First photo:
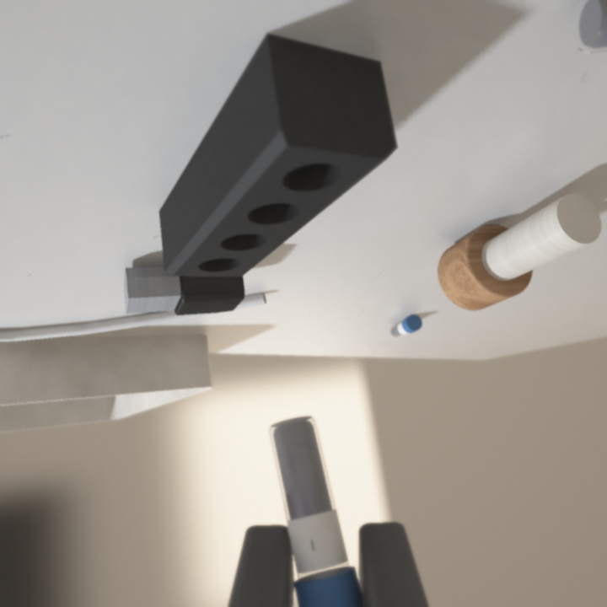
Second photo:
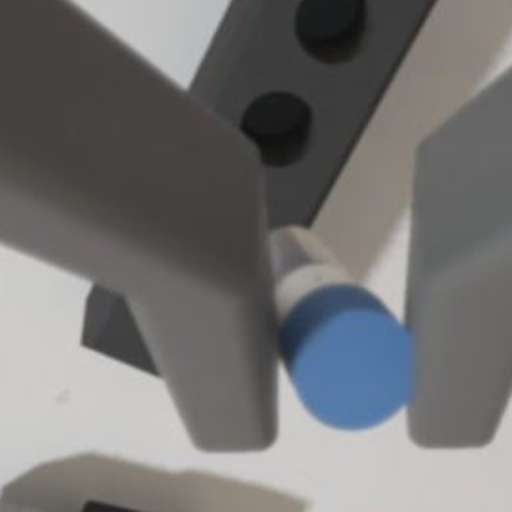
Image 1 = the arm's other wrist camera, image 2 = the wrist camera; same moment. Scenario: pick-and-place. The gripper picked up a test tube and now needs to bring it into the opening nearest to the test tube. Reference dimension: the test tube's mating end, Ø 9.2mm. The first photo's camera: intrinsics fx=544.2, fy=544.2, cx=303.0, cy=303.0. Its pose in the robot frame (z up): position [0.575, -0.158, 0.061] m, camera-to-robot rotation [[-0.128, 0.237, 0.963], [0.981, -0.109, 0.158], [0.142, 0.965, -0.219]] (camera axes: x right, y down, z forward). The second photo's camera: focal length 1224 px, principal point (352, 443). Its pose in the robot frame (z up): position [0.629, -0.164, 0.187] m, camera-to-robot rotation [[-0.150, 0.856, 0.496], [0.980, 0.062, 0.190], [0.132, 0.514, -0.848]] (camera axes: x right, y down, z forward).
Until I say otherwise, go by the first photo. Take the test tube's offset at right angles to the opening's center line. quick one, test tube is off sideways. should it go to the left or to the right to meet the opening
to the right

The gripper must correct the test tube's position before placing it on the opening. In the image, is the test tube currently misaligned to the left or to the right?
To the left

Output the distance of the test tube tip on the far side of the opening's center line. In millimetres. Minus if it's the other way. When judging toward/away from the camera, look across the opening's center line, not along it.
3

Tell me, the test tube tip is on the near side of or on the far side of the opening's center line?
Far side

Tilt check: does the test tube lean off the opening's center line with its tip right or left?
Left

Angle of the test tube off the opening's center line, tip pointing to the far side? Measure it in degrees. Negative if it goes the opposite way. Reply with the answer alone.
8

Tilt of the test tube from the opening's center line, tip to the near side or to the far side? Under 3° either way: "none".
Far side

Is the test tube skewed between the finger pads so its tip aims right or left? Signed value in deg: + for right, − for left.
-12
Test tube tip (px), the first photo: (291, 421)
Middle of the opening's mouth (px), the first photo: (273, 214)
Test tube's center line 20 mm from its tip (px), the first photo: (315, 532)
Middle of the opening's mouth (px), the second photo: (278, 129)
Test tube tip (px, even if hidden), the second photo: (288, 265)
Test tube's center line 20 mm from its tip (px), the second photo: (323, 318)
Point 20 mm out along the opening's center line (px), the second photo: (291, 177)
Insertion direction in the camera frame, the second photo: [-0.13, -0.51, 0.85]
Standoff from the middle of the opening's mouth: 41 mm
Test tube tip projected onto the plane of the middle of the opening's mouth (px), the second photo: (263, 150)
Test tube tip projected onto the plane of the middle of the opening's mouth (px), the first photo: (264, 220)

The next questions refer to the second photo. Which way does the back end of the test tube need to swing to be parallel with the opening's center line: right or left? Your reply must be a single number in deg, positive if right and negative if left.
-6
